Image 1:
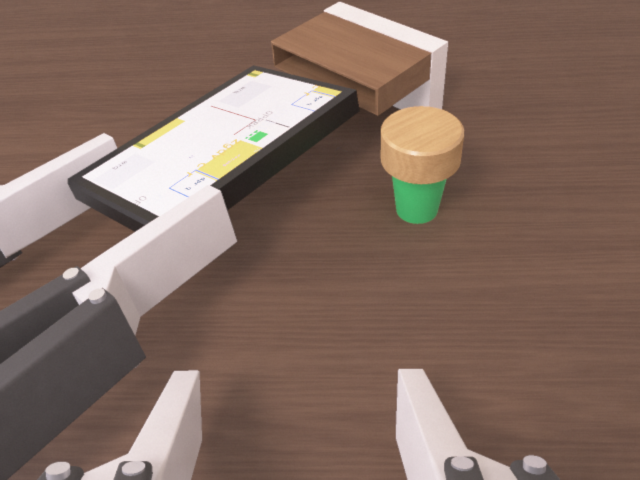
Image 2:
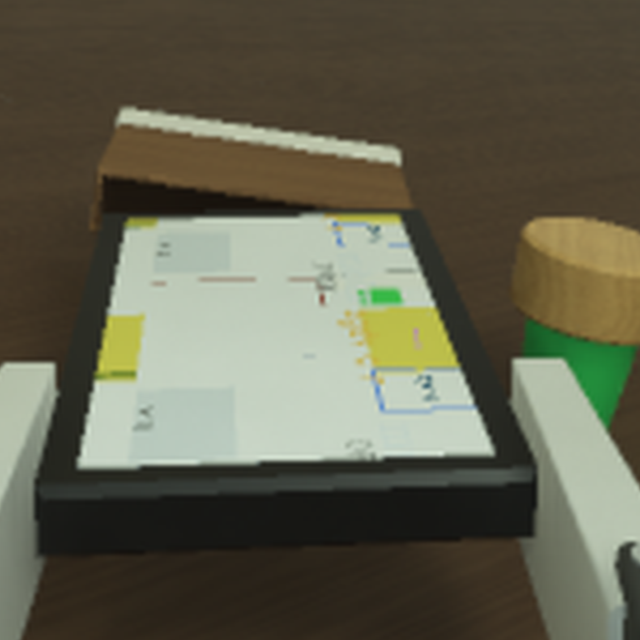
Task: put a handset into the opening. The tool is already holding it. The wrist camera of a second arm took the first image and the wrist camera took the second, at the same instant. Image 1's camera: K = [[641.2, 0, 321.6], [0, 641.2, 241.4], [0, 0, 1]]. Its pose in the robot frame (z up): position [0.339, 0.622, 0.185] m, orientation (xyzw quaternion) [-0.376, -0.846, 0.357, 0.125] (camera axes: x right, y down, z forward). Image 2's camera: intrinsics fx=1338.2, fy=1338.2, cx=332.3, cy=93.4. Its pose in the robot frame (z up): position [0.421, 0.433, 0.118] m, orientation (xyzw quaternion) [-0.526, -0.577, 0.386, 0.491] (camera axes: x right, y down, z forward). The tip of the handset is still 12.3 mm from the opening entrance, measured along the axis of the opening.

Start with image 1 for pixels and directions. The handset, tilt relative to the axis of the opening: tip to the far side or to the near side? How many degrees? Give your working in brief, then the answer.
Tip at (305, 85)
50 mm back along its center line: (222, 141)
If it were straight, that would be at (218, 139)
The difference has a component of 2.1 px to the near side
At about 1.12 px/mm, that's 2.1 / 1.12 = 1.9 mm
Its back end leans asin(1.9 / 50) = 2° that way, so its tip points to the far side
So: Far side, 2°
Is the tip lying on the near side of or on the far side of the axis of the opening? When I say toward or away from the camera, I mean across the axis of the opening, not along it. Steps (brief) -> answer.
Image 1: tip at (305, 85), opening at (321, 77)
Image 2: tip at (263, 232), opening at (252, 223)
Let g be the gap along the axis, d the offset away from image 1's camera, and s the offset downward in image 1
s ≈ -0.6 mm
In image 1 it looks 7.9 mm out along the axis: 0.8 g + 0.6 d = 7.9
In image 2 it looks 2.3 mm across the axis (right is positive): -0.81 d + 0.59 s = 2.3
Solving: g = 12.3 mm, d = -3.3 mm
So: Near side
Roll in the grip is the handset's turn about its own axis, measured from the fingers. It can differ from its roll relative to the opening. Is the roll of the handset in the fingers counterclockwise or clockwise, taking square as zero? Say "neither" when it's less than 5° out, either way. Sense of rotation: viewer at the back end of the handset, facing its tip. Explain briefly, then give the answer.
Across its tip, its midline runs from (304, 78) to (307, 93)
Square in the fingers, that would run from (304, 78) to (307, 93)
So it's rolled about 0°
So: neither
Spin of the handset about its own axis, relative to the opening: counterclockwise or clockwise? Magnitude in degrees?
Counterclockwise, 9°
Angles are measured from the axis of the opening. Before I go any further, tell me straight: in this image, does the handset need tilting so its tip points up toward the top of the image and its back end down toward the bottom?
No
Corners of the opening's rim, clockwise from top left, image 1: (272, 44), (375, 90), (375, 112), (275, 65)
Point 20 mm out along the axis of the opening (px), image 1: (290, 96)
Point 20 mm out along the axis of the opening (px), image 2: (249, 256)
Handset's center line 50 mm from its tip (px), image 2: (273, 337)
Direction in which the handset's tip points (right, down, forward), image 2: [-0.08, -0.24, 0.97]
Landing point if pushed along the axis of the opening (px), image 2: (264, 212)
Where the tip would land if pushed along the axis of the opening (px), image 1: (324, 73)
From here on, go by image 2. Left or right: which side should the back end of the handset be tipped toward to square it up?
Left
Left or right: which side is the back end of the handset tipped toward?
Right
